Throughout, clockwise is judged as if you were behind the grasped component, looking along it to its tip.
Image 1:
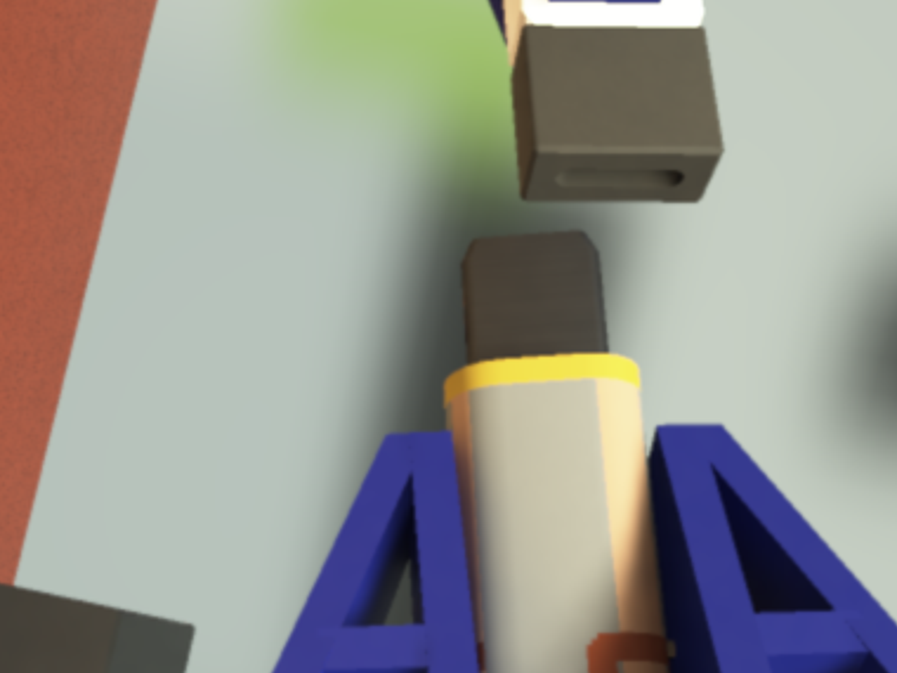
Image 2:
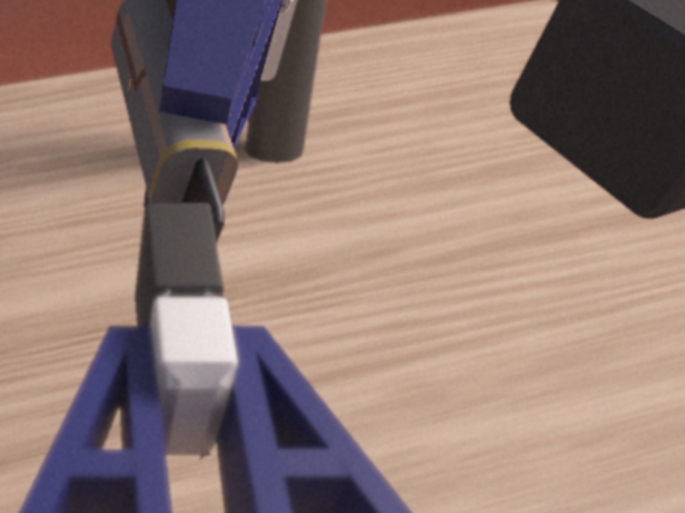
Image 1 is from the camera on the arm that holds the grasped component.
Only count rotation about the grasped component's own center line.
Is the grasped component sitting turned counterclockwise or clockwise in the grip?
counterclockwise
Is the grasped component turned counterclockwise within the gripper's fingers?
yes
